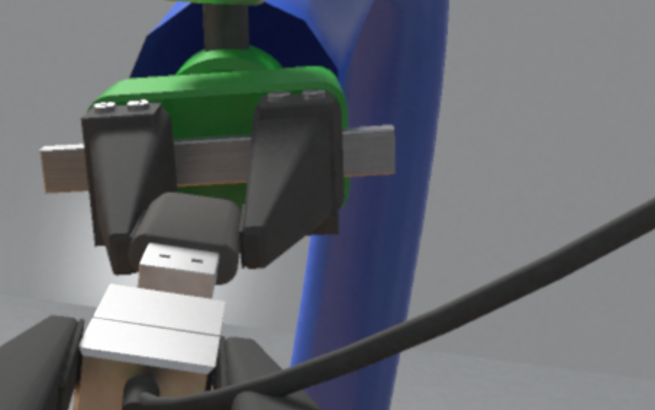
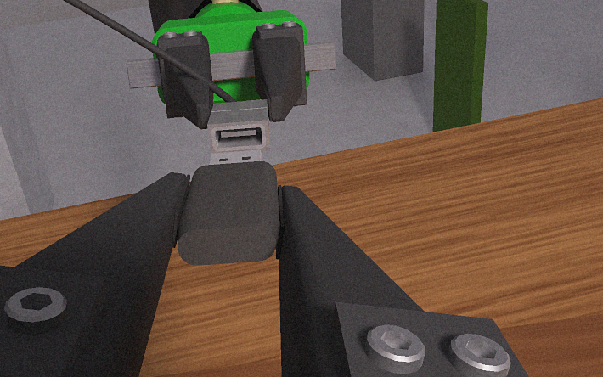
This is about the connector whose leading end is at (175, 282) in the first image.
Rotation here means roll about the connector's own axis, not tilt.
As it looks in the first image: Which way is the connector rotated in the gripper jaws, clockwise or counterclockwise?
Clockwise

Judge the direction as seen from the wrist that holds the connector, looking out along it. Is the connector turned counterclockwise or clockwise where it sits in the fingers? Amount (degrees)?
Counterclockwise, 12°
